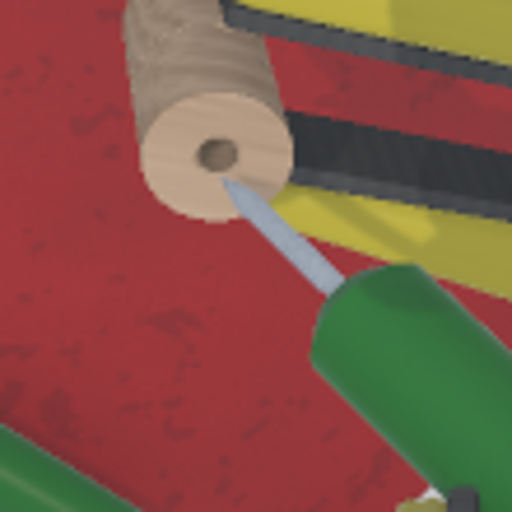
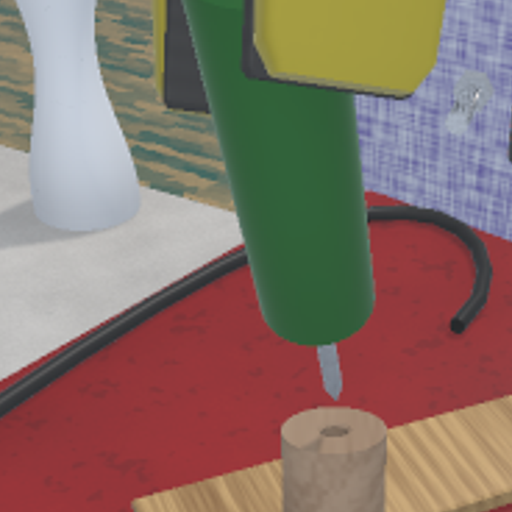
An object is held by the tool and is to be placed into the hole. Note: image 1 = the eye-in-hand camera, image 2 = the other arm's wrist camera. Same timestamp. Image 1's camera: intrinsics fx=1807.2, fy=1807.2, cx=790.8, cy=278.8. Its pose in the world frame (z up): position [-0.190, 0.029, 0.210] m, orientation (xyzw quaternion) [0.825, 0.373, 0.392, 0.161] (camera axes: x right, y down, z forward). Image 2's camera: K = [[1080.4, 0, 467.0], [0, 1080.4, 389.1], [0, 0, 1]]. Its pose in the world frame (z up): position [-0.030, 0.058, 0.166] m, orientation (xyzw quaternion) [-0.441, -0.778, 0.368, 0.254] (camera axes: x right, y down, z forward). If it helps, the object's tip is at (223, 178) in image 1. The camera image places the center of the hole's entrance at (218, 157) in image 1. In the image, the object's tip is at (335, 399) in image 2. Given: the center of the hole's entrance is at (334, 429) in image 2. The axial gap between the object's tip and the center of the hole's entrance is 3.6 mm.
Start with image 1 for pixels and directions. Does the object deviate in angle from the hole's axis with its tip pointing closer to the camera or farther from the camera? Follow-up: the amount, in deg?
closer, 20°
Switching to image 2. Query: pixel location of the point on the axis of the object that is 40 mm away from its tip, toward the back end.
(286, 120)
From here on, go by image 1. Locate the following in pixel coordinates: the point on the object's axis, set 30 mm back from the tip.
(481, 427)
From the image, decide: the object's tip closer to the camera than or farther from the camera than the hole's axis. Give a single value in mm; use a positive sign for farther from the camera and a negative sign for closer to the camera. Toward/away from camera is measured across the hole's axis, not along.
0
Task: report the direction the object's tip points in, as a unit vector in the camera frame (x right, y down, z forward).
[-0.72, -0.61, 0.34]
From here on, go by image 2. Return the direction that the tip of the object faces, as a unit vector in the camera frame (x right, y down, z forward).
[-0.01, 0.54, 0.84]
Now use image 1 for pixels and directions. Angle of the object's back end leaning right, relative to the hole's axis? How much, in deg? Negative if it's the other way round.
27
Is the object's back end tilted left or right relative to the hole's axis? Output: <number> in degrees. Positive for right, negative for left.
27
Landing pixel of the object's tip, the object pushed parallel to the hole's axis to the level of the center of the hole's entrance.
(218, 156)
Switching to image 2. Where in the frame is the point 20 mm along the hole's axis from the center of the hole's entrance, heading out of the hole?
(334, 252)
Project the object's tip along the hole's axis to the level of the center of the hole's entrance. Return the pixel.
(335, 429)
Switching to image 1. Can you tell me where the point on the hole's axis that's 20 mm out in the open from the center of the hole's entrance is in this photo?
(247, 296)
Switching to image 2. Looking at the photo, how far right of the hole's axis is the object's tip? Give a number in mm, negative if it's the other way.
0
